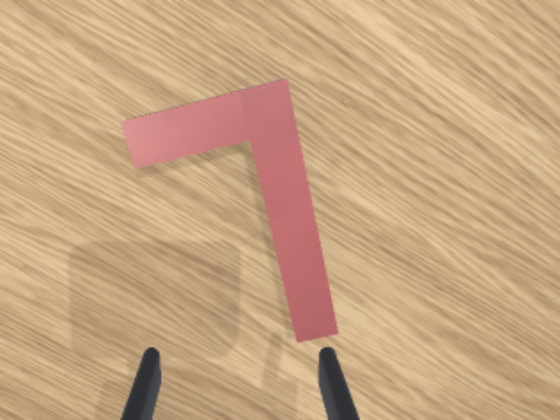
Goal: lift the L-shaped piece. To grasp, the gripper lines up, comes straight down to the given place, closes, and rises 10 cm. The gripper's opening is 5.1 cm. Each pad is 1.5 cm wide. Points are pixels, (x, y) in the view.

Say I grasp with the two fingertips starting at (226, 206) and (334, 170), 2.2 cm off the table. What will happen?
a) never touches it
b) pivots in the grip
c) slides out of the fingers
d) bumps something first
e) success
e
